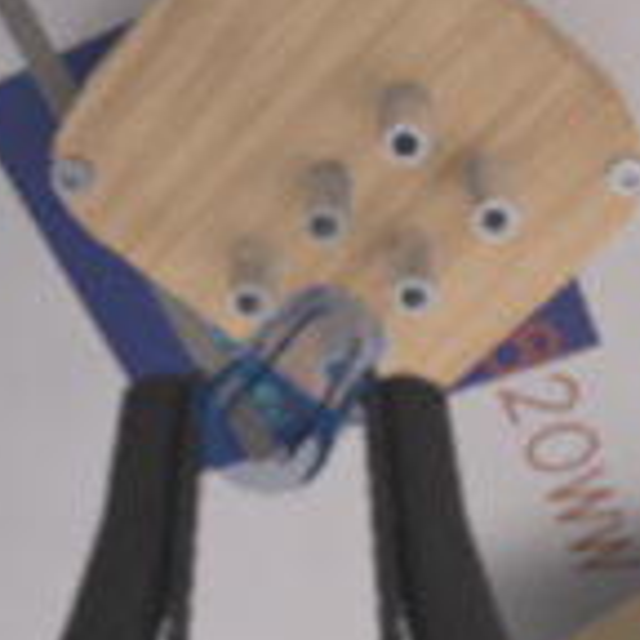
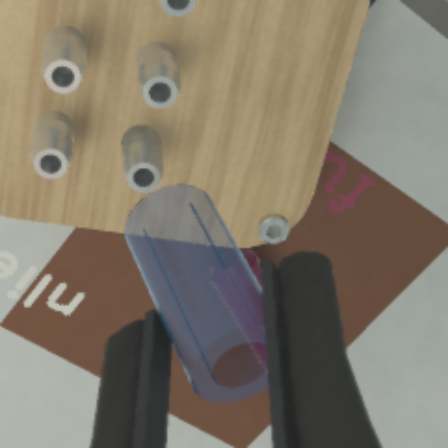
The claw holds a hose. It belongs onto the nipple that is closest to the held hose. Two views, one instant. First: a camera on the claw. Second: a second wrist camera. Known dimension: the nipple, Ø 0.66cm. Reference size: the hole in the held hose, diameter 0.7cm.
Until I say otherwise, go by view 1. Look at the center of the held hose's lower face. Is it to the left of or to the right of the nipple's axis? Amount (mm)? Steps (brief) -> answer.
Leading end at (326,342), nipple at (324,226)
Gap along the axis ≈ 30.9 mm
Pushed straight on, it lands at (342,201)
Its miss has a component of 15.1 px right
Scale that way ≈ 8.53 px/mm
Offset = 15.1 / 8.53 = 1.8 mm
Final answer: right, 1.8 mm
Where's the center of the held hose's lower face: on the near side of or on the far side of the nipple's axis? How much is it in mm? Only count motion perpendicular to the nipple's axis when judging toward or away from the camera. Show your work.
View 1: leading end at (326,342), nipple at (324,226)
View 2: leading end at (169,221), nipple at (160,92)
Let g be the gap along the axis, d the offset away from view 1's camera, and s the offset to the right in view 1
s ≈ 1.8 mm
In view 1 it looks 11.0 mm out along the axis: 0.46 g + 0.89 d - 0.01 s = 11.0
In view 2 it looks 15.8 mm out along the axis: 0.39 g - 0.87 d + 0.29 s = 15.8
Solving: g = 31.0 mm, d = -3.7 mm
Final answer: near side, 3.7 mm
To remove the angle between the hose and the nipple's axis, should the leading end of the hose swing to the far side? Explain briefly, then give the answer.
Leading end at (326,342)
20 mm back along its center line: (278,406)
If it were straight, that would be at (312,466)
The difference has a component of 49.3 px to the near side
At about 9.58 px/mm, that's 49.3 / 9.58 = 5.1 mm
Its back end leans asin(5.1 / 20) = 15° that way, so its leading end points to the far side
Final answer: no
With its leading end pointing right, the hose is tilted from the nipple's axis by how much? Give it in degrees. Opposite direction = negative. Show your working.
Leading end at (326,342)
20 mm back along its center line: (278,406)
If it were straight, that would be at (312,466)
The difference has a component of 40.6 px left
At about 11.89 px/mm, that's 40.6 / 11.89 = 3.4 mm
Its back end leans asin(3.4 / 20) = 10° that way, so its leading end points right
Final answer: 10
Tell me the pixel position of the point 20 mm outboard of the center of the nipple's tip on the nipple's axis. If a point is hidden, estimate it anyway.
(312,313)
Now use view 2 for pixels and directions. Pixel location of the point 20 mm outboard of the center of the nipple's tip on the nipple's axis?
(166,153)
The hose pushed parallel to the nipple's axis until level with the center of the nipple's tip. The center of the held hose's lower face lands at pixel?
(159,117)
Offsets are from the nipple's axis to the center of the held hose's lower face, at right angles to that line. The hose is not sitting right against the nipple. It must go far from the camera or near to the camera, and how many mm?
Near to the camera, by 3.9 mm.
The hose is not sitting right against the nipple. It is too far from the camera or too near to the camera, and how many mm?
Too far from the camera, by 3.9 mm.
